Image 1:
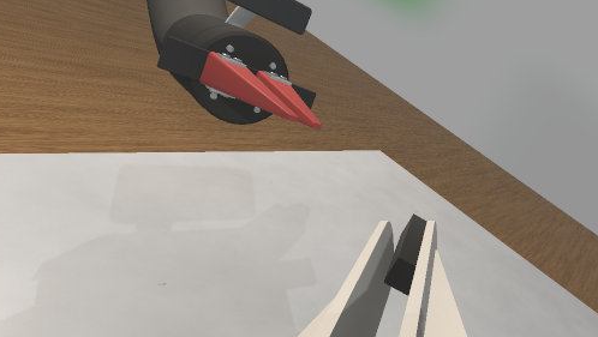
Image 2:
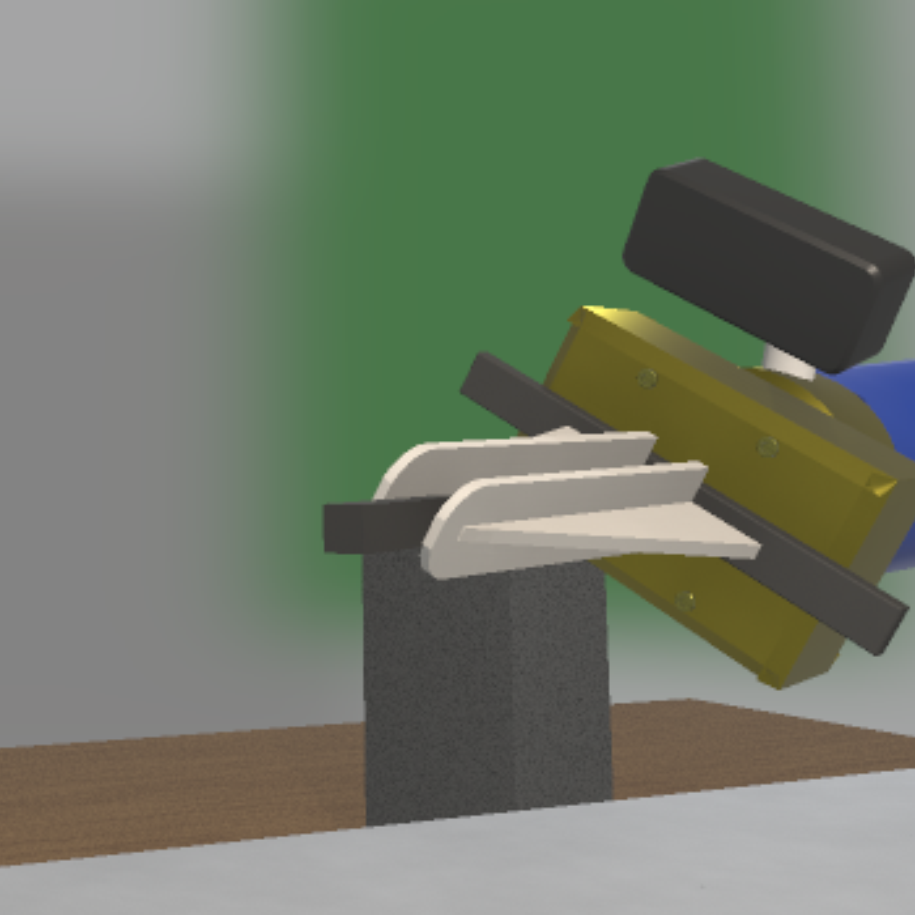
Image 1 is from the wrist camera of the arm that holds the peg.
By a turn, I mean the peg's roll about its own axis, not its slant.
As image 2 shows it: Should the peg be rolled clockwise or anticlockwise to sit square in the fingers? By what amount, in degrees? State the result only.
Clockwise, 31.3°
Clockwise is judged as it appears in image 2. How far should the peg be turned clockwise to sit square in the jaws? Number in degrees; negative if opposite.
31.3
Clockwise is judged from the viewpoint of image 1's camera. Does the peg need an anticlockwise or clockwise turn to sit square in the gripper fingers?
Anticlockwise
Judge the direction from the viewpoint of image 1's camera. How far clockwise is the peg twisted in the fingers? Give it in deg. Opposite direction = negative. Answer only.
31.3
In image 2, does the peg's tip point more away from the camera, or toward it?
Toward
